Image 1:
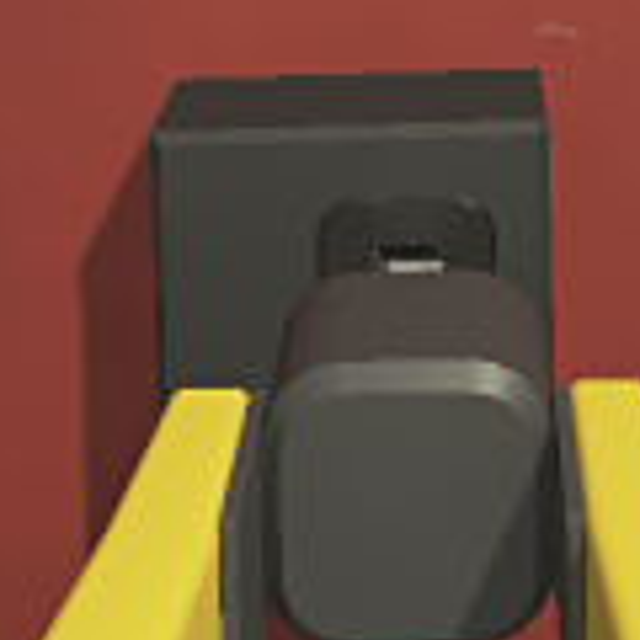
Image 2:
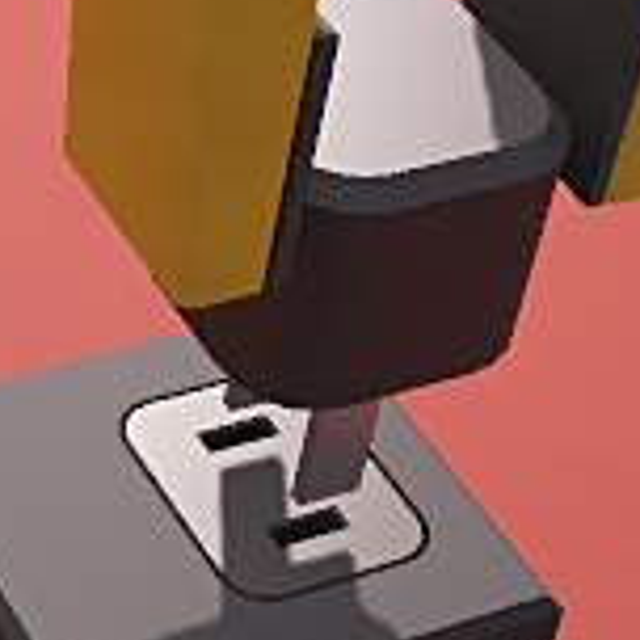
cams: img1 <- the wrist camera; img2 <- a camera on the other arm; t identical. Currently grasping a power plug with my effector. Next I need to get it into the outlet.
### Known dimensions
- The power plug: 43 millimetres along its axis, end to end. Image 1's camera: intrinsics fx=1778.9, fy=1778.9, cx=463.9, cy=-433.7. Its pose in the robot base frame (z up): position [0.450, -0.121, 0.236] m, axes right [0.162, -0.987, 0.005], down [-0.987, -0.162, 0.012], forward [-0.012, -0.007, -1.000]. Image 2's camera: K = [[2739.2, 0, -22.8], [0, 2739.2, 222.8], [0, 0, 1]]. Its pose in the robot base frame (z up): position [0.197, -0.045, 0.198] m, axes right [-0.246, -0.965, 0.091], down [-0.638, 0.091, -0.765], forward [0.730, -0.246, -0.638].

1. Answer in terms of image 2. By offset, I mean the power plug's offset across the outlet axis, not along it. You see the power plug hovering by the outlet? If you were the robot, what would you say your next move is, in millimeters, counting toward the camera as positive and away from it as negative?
+0.9 mm

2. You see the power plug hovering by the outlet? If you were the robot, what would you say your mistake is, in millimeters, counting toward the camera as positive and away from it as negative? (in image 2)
-0.9 mm

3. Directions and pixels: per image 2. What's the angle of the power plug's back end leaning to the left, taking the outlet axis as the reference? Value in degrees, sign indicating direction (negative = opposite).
0

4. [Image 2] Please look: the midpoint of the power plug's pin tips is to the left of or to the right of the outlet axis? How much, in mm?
right, 0.9 mm
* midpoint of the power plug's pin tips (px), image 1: (418, 319)
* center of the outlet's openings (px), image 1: (408, 308)
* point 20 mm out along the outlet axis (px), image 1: (403, 387)
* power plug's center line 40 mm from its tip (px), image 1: (409, 501)
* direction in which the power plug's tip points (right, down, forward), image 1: [0.00, -0.01, 1.00]
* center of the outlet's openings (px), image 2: (272, 479)
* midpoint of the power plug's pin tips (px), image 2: (289, 448)
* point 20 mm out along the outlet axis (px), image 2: (308, 317)
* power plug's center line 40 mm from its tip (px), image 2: (369, 99)
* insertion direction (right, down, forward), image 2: [-0.09, 0.76, 0.64]
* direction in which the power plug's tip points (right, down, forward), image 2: [-0.09, 0.76, 0.64]
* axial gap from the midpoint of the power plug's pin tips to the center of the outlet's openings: 3.5 mm
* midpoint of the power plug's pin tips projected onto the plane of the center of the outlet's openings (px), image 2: (283, 474)
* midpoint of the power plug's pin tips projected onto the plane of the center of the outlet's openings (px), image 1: (418, 307)

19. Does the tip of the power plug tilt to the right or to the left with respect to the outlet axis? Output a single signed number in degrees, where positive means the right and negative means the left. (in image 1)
0
